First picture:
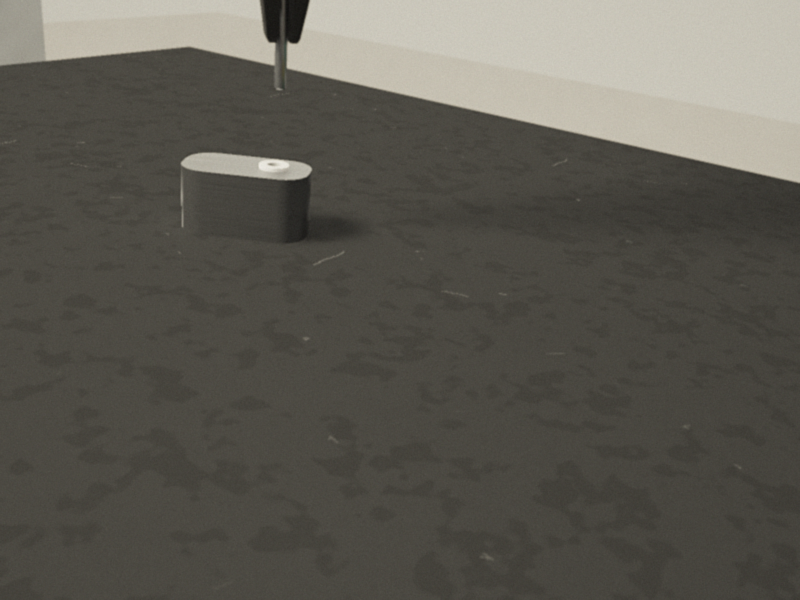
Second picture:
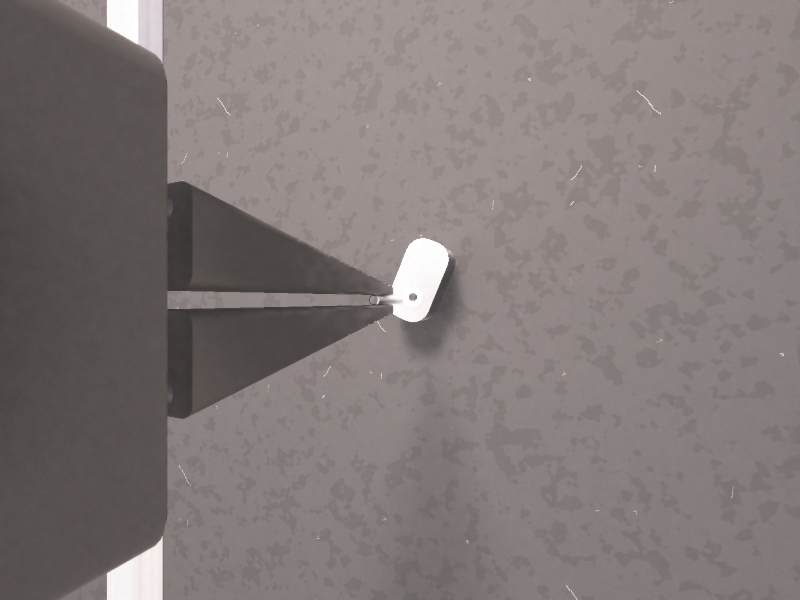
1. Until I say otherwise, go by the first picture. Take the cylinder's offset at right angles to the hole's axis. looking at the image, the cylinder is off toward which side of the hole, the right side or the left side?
the right side
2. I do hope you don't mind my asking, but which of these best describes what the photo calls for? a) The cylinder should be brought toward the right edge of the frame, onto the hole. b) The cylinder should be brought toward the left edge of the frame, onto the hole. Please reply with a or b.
b
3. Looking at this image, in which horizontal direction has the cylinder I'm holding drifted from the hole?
To the right.
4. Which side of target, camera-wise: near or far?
Far.
